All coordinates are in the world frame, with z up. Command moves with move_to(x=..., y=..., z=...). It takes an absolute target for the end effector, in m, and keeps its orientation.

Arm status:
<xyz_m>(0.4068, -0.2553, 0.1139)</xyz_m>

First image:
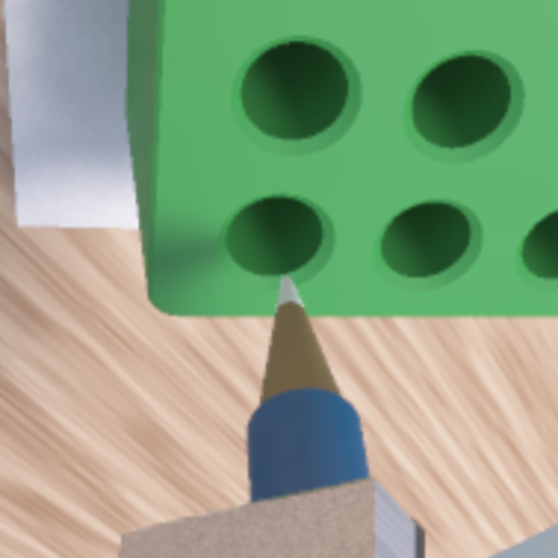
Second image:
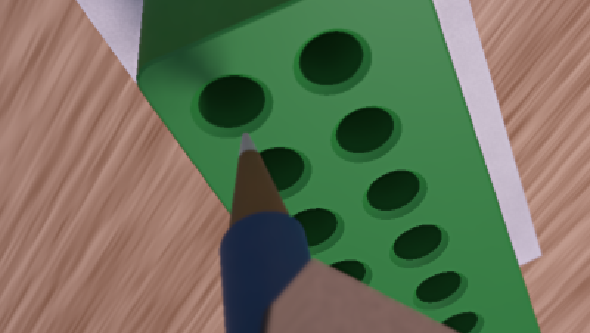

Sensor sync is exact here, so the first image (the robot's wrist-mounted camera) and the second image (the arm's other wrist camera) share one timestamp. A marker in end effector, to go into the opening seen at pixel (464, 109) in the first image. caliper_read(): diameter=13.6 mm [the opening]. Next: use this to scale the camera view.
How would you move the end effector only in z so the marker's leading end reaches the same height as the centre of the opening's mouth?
move_to(x=0.4068, y=-0.2553, z=0.1031)
